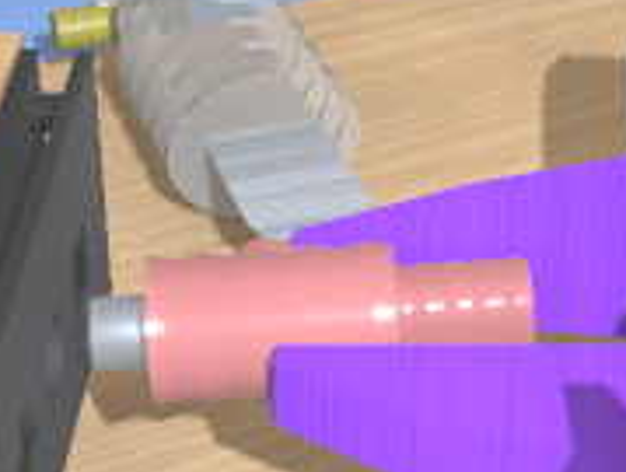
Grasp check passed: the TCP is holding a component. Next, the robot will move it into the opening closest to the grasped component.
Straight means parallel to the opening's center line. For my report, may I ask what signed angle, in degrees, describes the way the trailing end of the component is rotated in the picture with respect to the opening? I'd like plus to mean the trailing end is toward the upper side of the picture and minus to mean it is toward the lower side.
+6°
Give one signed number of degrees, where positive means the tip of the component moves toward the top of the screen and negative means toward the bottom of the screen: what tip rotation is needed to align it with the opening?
6
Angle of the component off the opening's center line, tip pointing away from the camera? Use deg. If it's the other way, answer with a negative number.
-3
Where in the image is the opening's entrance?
(54, 355)
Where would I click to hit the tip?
(93, 334)
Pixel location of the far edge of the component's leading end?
(97, 334)
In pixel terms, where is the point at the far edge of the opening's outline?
(62, 355)
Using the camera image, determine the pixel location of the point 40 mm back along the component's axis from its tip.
(443, 312)
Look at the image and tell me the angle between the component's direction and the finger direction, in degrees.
7°
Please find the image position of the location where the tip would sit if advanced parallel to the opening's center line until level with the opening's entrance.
(60, 332)
